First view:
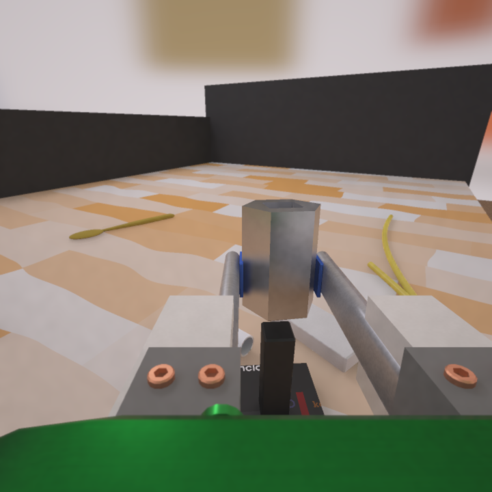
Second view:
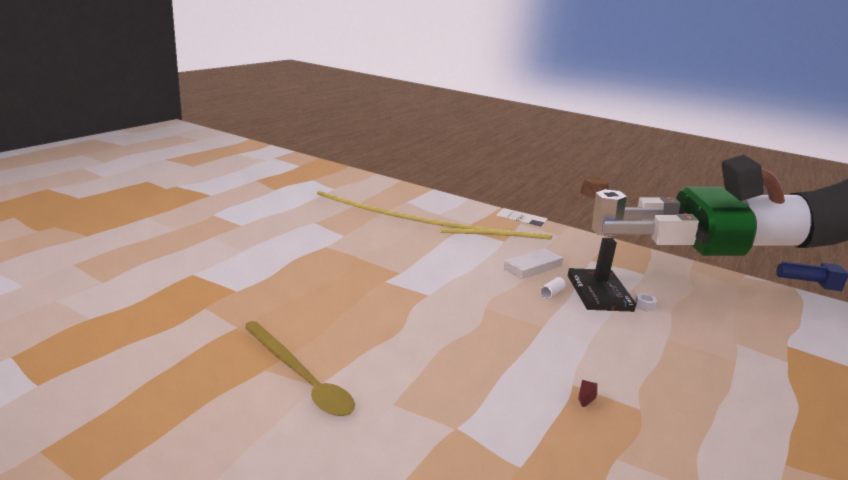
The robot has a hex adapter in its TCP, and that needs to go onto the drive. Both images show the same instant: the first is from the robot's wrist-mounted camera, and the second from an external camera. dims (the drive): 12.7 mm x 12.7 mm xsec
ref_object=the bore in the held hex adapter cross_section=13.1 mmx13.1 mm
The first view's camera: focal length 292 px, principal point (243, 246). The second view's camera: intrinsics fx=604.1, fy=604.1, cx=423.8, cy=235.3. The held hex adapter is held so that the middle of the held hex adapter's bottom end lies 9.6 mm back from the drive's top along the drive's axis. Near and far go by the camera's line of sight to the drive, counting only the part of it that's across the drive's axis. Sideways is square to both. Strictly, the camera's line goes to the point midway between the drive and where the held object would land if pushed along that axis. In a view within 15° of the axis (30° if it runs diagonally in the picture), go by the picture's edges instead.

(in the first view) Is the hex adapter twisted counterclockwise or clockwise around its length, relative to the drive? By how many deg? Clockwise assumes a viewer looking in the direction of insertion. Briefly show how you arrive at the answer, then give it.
Across its lower end, its midline runs from (244, 305) to (310, 300)
Matched to the drive, that would run from (244, 303) to (311, 301)
So it's rolled about 6° counterclockwise
So: 6° counterclockwise
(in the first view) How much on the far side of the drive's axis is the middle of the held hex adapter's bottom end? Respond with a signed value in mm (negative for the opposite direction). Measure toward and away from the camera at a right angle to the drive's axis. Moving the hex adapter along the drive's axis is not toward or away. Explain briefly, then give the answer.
The first view: lower end at (278, 302), drive at (277, 329)
The second view: lower end at (606, 231), drive at (609, 239)
Let g be the gap along the axis, d the offset away from the first view's camera, and s the offset to the right in the first view
s ≈ -0.5 mm
In the first view it looks 10.9 mm out along the axis: 0.79 g + 0.62 d = 10.9
In the second view it looks -5.3 mm across the axis (right is positive): -0.98 d - 0.21 s = -5.3
Solving: g = 9.5 mm, d = 5.5 mm
So: 5.5
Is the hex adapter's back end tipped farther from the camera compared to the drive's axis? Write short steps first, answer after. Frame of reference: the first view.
If it were straight, the hex adapter would be seen about 57° from end-on
It's seen about 61° from end-on
Its back end leans 61 - 57 = 4° farther from the camera, so its lower end points closer to the camera
So: yes
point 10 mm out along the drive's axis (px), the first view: (278, 309)
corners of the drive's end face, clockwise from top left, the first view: (262, 321), (288, 321), (293, 338), (266, 339)
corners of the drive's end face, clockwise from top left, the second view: (602, 237), (612, 237), (616, 242), (606, 241)
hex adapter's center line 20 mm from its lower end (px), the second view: (608, 213)
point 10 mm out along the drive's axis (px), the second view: (611, 231)
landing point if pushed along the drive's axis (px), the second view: (604, 239)
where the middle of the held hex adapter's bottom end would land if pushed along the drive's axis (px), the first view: (277, 321)
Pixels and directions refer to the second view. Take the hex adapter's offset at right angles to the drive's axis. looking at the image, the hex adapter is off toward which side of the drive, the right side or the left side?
the left side
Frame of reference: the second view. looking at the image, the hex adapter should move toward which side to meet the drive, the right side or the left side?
the right side
